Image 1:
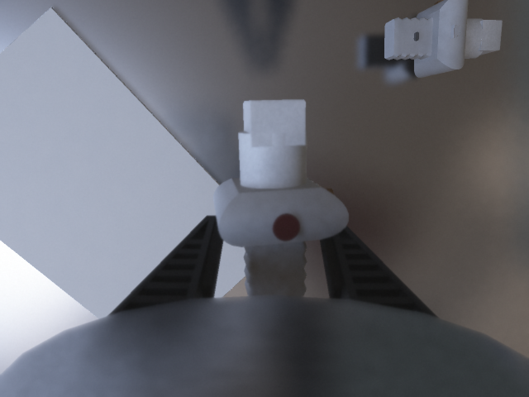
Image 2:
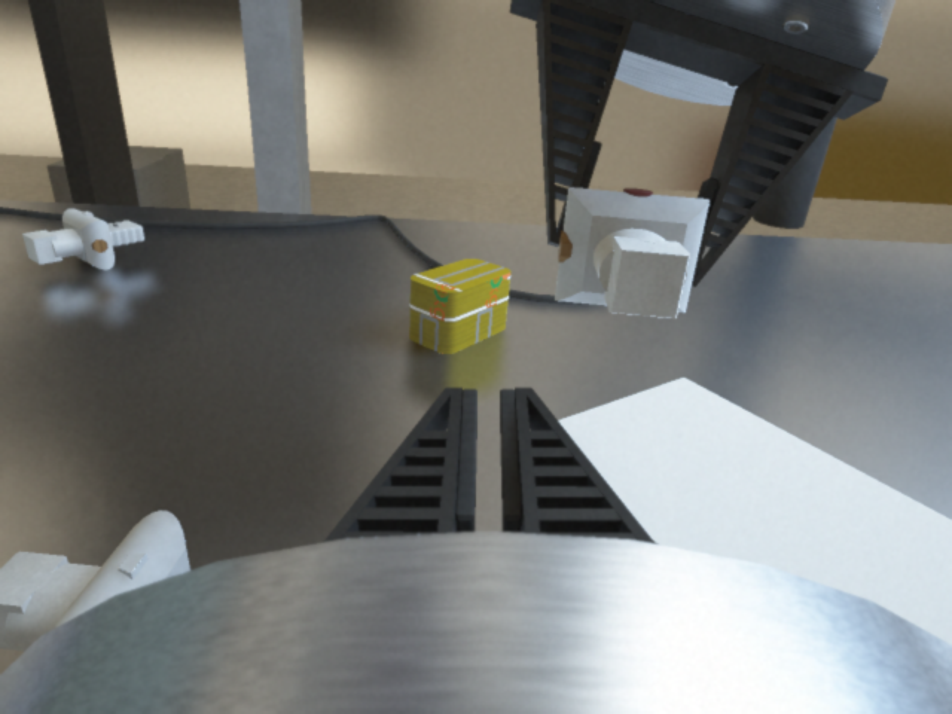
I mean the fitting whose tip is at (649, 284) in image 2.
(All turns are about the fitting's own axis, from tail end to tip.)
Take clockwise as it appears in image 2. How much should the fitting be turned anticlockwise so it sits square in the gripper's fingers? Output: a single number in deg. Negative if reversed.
-12
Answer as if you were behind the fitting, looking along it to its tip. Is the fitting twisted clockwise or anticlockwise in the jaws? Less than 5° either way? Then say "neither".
Clockwise
